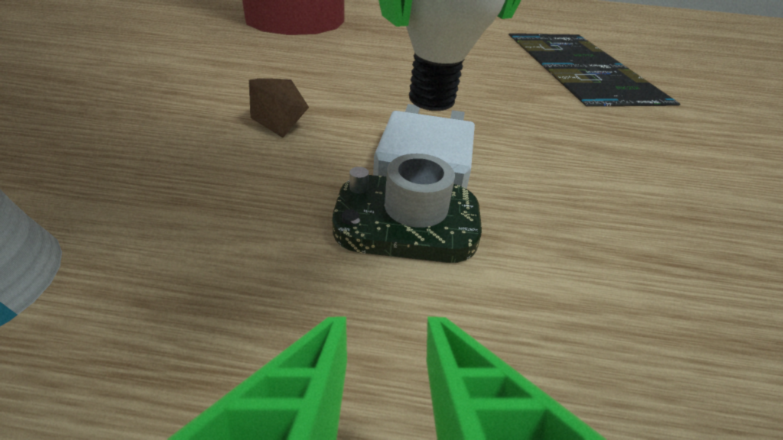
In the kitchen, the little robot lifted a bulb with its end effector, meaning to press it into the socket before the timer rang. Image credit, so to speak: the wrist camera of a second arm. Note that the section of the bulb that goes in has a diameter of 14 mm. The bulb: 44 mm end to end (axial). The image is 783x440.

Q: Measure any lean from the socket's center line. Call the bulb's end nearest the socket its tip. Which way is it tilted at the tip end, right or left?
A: left
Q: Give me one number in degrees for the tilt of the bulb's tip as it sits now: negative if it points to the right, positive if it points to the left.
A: +2°
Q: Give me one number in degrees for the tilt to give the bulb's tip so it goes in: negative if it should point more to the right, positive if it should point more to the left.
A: -2°
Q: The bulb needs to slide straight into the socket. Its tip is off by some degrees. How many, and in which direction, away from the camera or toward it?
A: 3 degrees, away from the camera.
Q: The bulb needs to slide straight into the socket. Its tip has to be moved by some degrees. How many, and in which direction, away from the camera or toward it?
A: 3 degrees, toward the camera.
